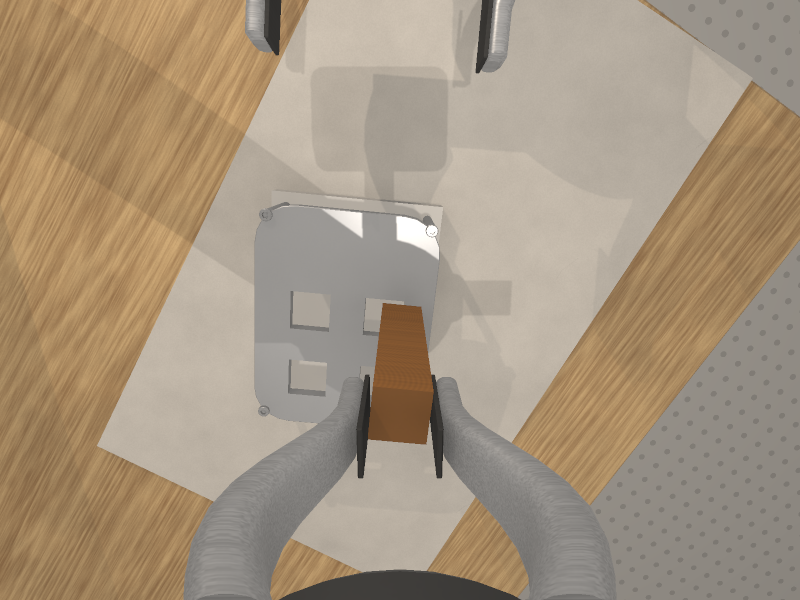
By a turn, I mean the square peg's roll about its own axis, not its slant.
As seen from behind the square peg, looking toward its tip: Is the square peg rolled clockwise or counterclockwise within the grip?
Clockwise
